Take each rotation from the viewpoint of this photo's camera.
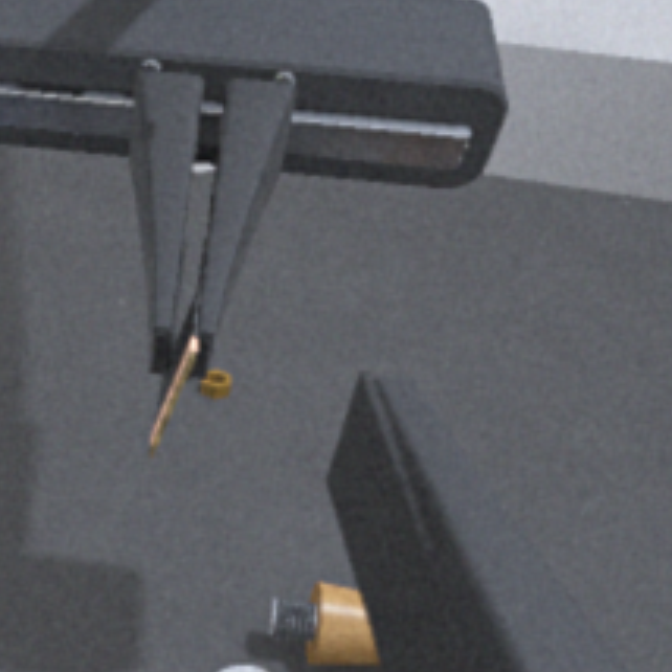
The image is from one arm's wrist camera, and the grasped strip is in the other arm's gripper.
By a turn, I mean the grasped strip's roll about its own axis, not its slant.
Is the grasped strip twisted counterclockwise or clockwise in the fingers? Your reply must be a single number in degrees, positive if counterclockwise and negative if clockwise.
-14
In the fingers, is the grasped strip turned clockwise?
Yes
